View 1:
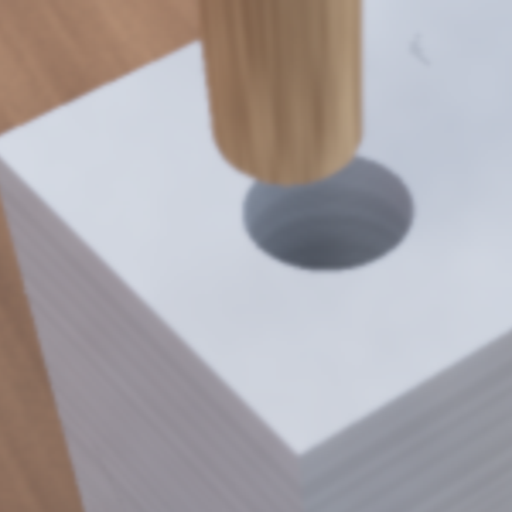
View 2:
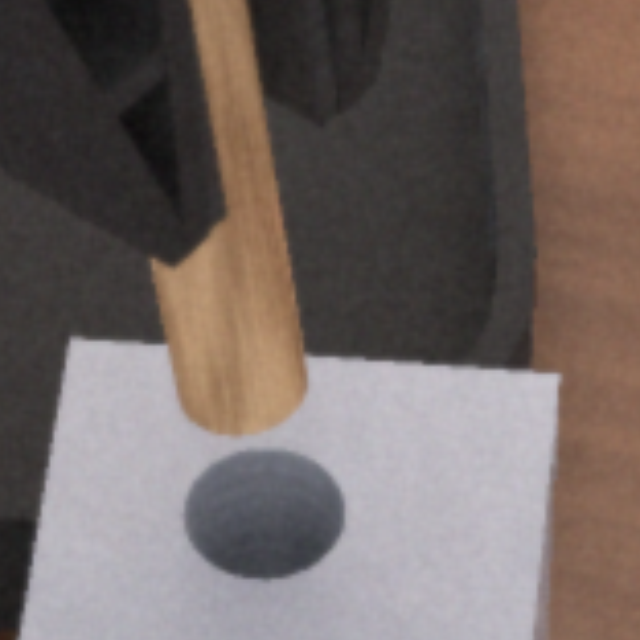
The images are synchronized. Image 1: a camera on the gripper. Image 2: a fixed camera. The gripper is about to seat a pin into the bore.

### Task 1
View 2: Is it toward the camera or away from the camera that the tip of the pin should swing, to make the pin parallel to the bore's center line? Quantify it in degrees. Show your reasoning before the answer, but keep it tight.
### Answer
If it were straight, the pin would be seen about 38° from end-on
It's seen about 42° from end-on
Its back end leans 42 - 38 = 4° away from the camera, so its tip points toward the camera
=> Away, 4 degrees

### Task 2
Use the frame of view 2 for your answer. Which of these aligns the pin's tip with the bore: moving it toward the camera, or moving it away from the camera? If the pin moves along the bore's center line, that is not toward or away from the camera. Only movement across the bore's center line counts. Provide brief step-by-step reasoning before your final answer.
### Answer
View 2: tip at [244, 394], bore at [264, 513]
View 1: tip at [288, 137], bore at [328, 210]
Let g be the gap along the axis, d the offset away from view 2's camera, and s the offset to the right in view 2
s ≈ -0.9 mm
In view 2 it looks 6.9 mm out along the axis: 0.59 g + 0.81 d = 6.9
In view 1 it looks 3.5 mm out along the axis: 0.76 g - 0.44 d + 0.47 s = 3.5
Solving: g = 7.1 mm, d = 3.3 mm
=> Toward
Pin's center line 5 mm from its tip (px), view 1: [283, 56]
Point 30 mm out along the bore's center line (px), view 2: [252, 181]
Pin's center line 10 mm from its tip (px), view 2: [222, 276]
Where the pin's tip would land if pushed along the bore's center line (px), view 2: [247, 468]
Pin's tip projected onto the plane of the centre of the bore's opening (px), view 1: [296, 249]

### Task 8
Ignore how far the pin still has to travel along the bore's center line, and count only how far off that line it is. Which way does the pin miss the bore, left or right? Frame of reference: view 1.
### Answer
left
